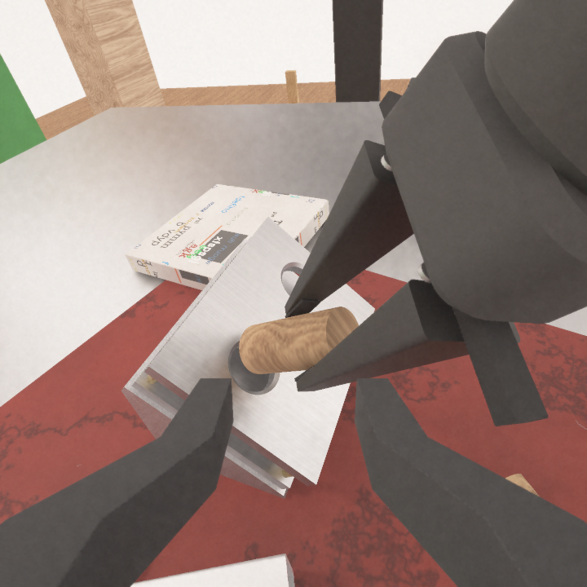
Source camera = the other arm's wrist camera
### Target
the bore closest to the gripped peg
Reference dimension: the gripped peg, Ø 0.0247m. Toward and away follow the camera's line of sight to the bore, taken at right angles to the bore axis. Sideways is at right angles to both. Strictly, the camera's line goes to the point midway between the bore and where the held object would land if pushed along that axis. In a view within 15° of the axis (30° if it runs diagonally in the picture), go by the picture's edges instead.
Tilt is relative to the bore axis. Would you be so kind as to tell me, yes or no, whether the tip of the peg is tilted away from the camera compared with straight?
No
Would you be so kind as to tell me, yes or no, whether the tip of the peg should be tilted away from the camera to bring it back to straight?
Yes
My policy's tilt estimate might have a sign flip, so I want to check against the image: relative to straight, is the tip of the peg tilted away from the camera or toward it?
The tip is tilted toward the camera.
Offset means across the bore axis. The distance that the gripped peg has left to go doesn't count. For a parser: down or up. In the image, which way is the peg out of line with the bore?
up
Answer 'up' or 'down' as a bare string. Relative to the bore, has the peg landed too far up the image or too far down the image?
up
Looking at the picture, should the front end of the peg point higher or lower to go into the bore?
lower
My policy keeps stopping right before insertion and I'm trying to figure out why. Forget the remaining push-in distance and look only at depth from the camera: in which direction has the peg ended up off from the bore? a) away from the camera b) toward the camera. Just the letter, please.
a
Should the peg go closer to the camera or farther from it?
Closer
